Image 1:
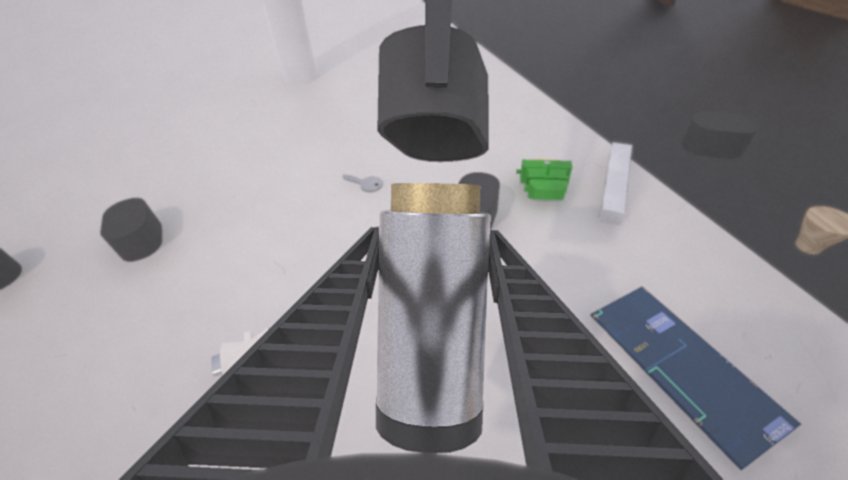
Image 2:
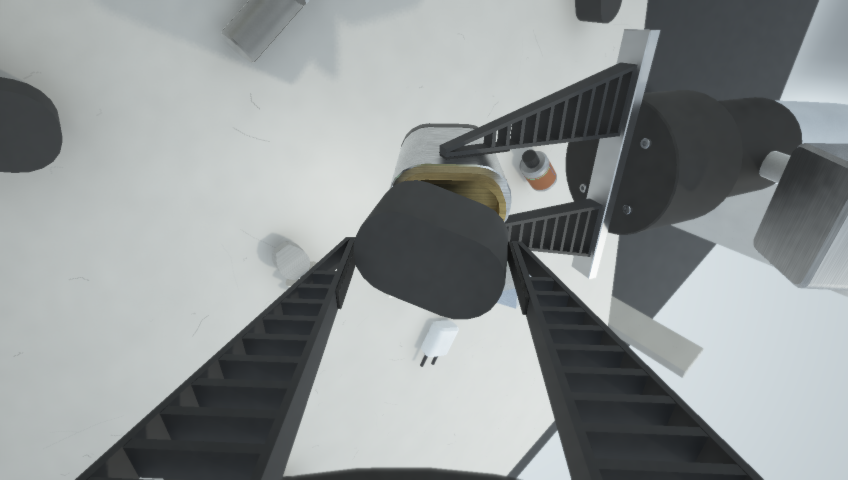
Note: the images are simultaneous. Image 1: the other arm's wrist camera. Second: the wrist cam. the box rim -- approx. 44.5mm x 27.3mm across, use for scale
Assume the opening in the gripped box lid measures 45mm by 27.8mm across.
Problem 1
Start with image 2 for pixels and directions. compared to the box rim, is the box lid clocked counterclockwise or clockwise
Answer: clockwise

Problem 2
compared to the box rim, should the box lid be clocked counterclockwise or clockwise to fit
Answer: counterclockwise
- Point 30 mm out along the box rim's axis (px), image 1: [438, 93]
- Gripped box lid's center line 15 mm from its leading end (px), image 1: [436, 98]
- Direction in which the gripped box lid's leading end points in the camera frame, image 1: [-0.01, 0.99, -0.10]

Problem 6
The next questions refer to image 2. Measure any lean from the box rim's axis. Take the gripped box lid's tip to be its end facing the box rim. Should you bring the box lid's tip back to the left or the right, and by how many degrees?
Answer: The left, 11°

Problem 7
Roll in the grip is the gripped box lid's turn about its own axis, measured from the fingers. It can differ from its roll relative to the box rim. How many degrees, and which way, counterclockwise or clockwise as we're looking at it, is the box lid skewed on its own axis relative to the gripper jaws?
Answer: 17 degrees clockwise

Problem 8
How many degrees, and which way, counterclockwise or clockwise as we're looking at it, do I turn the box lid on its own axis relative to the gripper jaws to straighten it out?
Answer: 17 degrees counterclockwise
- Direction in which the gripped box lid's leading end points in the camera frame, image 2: [0.23, -0.49, 0.84]
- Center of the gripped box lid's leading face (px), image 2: [441, 229]
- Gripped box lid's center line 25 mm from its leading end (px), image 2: [427, 267]
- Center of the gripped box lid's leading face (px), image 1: [436, 141]
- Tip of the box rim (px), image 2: [449, 212]
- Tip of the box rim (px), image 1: [435, 186]

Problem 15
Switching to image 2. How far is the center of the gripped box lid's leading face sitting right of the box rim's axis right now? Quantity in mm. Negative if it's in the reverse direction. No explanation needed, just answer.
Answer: -3.3

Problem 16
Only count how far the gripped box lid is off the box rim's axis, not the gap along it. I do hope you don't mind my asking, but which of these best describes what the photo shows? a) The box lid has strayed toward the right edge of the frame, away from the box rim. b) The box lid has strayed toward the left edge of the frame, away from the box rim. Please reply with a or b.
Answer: b
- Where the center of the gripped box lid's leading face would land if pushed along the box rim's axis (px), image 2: [441, 212]
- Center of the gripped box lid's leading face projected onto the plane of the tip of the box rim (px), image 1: [435, 186]

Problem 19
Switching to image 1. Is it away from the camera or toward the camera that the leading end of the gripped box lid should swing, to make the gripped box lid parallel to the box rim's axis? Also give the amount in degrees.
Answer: Away, 11 degrees

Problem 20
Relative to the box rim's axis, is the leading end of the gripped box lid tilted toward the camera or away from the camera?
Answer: Toward

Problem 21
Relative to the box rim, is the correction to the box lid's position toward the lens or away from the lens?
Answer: Toward the lens
